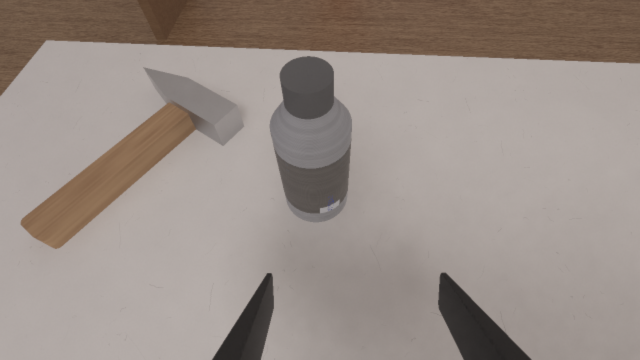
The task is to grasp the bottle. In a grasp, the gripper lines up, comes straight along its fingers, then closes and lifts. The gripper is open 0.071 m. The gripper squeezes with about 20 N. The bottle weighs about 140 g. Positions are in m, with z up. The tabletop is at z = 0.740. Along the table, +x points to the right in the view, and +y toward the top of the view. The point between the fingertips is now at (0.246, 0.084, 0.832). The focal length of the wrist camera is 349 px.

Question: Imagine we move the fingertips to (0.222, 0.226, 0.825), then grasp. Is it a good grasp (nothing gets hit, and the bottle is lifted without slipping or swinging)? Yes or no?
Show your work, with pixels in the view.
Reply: Open fingertips: (254, 78) and (360, 76)
Their height above the table: 0.085 m
Way in: clear.
The fingers overlap it by 0.063 m from their tips.
Width at the pads: 0.027 m
Once gripped, the pads press on it head-on.
Weight: about 140 g
Center of mass: (313, 156)
The pads can hold that.
Answer: Yes

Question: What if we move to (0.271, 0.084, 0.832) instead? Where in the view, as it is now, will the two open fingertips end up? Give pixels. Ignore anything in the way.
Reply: (331, 289) and (498, 289)

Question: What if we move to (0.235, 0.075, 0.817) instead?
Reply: (251, 319) and (408, 319)

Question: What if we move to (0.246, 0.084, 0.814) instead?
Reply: (278, 299) and (429, 299)

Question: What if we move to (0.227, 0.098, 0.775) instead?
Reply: (256, 292) and (376, 292)

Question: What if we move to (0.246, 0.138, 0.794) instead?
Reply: (288, 217) and (406, 216)

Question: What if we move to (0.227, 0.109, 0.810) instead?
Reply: (247, 253) and (382, 253)
